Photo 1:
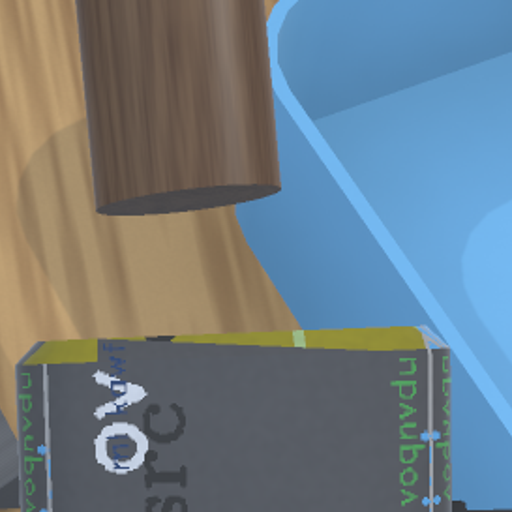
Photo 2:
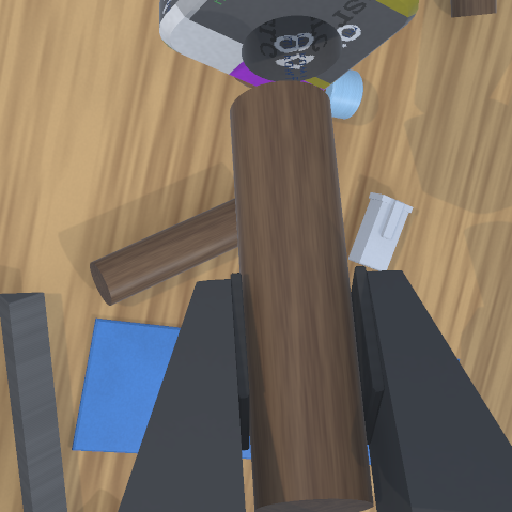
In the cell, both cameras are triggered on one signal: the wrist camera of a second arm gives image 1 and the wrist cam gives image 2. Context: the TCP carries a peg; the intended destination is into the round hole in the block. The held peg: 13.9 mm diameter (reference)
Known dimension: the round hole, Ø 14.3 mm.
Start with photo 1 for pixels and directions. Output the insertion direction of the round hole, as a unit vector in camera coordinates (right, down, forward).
[0.04, 0.99, 0.11]
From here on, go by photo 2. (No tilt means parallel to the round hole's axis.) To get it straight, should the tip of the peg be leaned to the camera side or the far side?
Lean it 4° to the far side.
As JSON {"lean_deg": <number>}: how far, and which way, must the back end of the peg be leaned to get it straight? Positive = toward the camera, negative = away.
{"lean_deg": 4}
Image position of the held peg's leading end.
(279, 109)
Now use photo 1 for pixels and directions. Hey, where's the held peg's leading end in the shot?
(187, 200)
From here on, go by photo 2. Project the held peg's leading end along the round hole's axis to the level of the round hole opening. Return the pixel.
(277, 50)
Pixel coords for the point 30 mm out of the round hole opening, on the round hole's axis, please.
(302, 235)
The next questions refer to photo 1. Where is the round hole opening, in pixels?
(170, 338)
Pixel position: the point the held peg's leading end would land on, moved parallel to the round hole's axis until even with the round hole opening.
(191, 337)
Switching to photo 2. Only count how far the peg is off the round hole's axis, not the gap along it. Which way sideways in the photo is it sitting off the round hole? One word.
left
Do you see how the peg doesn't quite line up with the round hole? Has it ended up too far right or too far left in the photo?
It's ended up too far left.
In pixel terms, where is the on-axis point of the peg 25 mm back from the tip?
(294, 276)
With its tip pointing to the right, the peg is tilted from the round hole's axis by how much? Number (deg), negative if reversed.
-2
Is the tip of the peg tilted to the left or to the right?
The tip is tilted to the left.
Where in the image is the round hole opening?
(291, 50)
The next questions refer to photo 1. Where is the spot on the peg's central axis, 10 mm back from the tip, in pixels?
(175, 65)
